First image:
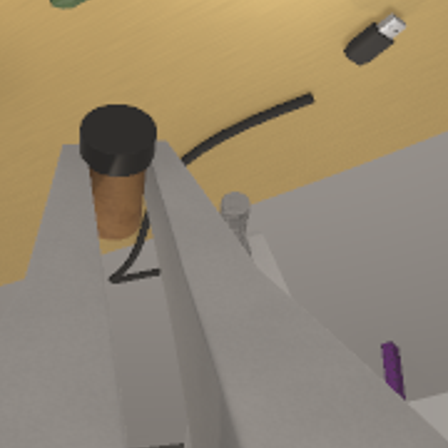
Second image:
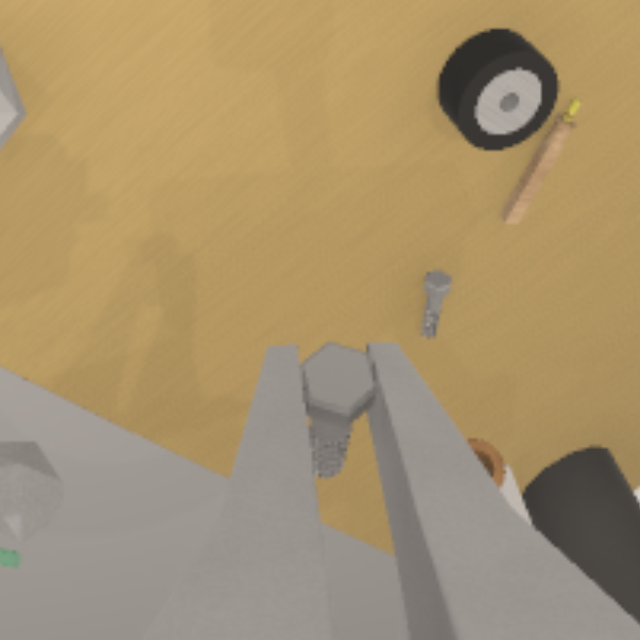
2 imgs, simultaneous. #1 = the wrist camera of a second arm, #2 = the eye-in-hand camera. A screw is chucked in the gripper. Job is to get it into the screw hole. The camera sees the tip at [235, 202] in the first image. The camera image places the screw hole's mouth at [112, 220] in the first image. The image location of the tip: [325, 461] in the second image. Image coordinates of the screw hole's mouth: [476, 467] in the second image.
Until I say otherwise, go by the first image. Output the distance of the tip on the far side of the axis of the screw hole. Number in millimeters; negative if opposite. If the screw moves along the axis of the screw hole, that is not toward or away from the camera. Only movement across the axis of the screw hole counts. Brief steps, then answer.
The first image: tip at [235, 202], screw hole at [112, 220]
The second image: tip at [325, 461], screw hole at [476, 467]
Let g be the gap along the axis, d the offset away from the first image's camera, and s the offset to the right in the first image
s ≈ 30.1 mm
In the first image it looks -6.5 mm out along the axis: 0.66 g - 0.74 d + 0.1 s = -6.5
In the second image it looks -24.6 mm across the axis (right is positive): -0.94 d - 0.35 s = -24.6
Solving: g = 2.4 mm, d = 15.0 mm
=> 15.0
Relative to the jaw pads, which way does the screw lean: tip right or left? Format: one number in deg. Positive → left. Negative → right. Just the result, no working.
1
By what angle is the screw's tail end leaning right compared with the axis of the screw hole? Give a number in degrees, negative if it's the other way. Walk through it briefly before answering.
Tip at [235, 202]
10 mm back along its center line: [232, 226]
If it were straight, that would be at [229, 227]
The difference has a component of 2.8 px right
At about 3.64 px/mm, that's 2.8 / 3.64 = 0.8 mm
Its tail end leans asin(0.8 / 10) = 5° that way, so its tip points left
=> 5
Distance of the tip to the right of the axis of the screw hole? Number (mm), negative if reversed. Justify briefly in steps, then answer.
Tip at [235, 202], screw hole at [112, 220]
Gap along the axis ≈ 2.6 mm
Pushed straight in, it lands at [237, 195]
Its miss has a component of 119.4 px right
Scale that way ≈ 3.96 px/mm
Offset = 119.4 / 3.96 = 30.2 mm
=> 30.2
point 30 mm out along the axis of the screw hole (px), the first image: [107, 291]
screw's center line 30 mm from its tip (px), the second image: [335, 394]
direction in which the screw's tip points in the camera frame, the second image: [0.07, 0.51, 0.86]
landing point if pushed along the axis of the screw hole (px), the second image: [323, 466]
